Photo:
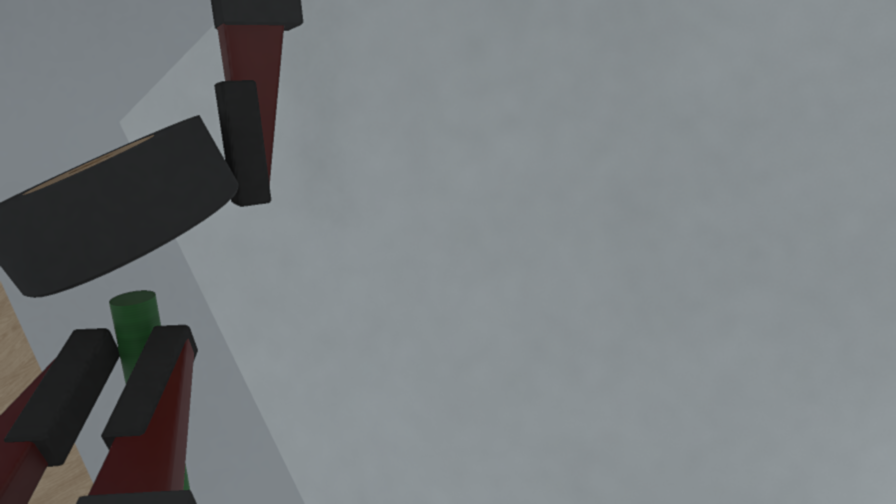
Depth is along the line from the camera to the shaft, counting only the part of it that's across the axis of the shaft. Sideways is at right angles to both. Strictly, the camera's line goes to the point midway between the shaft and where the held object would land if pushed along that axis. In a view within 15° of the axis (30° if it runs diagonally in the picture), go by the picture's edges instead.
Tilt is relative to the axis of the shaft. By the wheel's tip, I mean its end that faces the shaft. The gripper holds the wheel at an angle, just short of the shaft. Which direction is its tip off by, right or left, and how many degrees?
Right, 21 degrees

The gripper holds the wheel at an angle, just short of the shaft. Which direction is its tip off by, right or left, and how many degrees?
Right, 21 degrees

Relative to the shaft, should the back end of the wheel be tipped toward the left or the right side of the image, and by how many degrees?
Toward the right side, 21 degrees

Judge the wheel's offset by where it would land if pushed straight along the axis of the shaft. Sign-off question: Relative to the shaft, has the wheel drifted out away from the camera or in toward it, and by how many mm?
Out away from the camera, 2.3 mm

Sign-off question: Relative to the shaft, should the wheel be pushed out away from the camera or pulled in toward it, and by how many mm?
In toward the camera, 2.3 mm

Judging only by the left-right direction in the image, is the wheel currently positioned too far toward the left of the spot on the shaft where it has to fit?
No

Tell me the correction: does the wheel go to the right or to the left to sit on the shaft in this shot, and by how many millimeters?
To the left, 3.3 millimeters

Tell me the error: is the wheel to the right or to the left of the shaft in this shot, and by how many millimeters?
To the right, 3.3 millimeters
